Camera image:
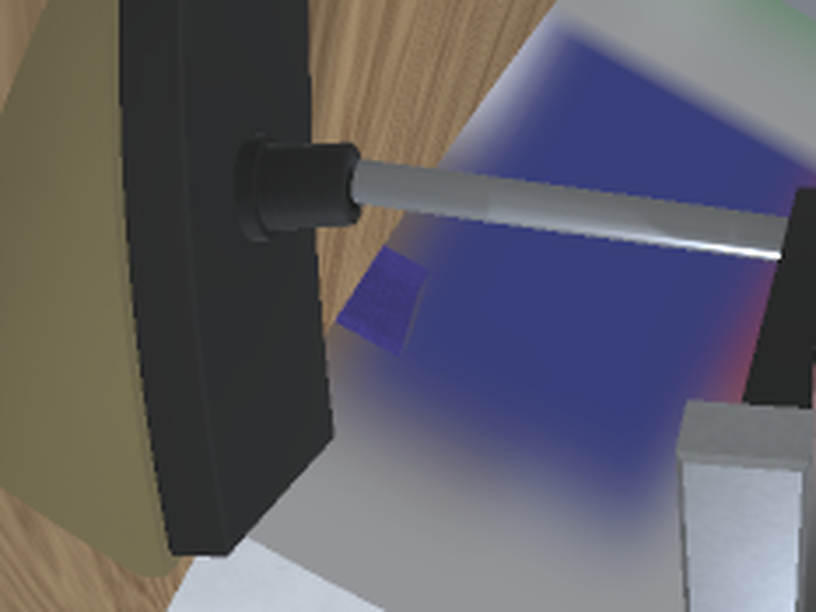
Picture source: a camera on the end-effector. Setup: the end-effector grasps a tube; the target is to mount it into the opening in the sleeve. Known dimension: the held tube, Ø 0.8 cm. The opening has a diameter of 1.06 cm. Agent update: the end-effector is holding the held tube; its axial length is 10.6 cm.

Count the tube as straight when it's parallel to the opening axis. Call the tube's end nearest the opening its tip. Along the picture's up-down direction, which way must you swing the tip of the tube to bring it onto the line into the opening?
Downward
